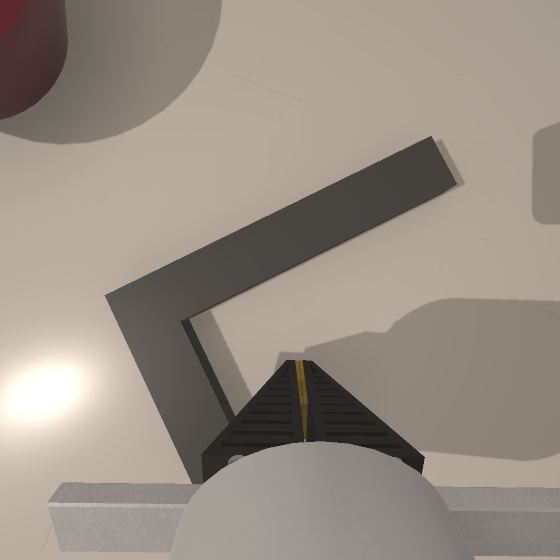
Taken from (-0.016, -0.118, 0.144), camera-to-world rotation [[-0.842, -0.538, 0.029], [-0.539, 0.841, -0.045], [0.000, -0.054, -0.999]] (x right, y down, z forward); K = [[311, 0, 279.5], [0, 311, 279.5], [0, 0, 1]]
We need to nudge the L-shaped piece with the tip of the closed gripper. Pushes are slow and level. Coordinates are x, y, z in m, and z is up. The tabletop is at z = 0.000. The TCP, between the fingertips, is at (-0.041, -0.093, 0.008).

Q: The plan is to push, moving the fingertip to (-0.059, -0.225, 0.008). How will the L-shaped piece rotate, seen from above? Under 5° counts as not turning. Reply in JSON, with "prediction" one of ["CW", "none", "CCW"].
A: {"prediction": "none"}
